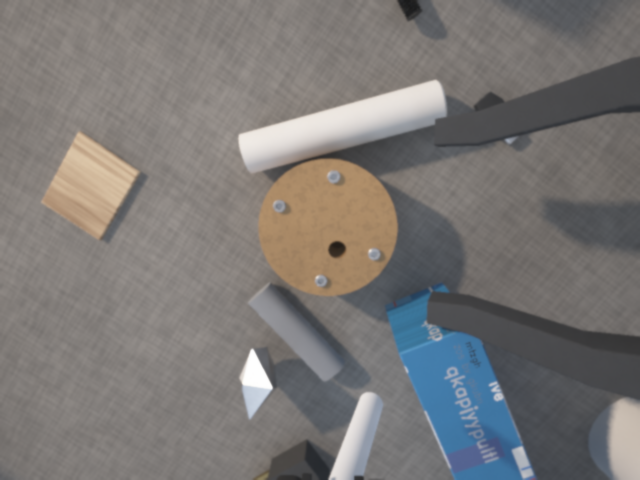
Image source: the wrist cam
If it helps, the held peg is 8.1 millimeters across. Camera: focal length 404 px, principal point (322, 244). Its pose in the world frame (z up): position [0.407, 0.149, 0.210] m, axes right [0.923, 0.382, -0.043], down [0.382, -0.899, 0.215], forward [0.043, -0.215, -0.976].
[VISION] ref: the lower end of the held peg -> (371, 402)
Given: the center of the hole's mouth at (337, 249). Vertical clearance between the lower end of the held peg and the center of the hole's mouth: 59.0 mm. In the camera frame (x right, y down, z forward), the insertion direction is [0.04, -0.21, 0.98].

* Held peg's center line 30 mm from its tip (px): (350, 465)
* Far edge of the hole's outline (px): (337, 258)
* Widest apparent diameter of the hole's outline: 18 px
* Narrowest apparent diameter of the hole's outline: 18 px
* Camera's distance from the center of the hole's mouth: 19.0 cm
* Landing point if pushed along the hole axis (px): (362, 330)
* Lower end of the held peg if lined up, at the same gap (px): (335, 290)
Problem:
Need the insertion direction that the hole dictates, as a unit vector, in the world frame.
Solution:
[0.00, 0.00, -1.00]
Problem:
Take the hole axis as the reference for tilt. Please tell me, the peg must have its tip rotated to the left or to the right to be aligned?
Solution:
To the left.
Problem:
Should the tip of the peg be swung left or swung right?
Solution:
It should be swung left.
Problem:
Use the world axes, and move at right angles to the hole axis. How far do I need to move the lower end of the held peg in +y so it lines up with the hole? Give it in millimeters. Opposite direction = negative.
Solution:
32.7
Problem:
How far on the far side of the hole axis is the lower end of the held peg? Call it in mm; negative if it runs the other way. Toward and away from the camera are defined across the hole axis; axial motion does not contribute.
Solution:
41.5
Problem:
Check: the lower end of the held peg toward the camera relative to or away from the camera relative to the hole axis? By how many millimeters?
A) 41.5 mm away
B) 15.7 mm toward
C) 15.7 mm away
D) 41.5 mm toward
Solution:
A
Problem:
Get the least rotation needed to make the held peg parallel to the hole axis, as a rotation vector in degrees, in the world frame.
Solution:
[-6, 14, 0]
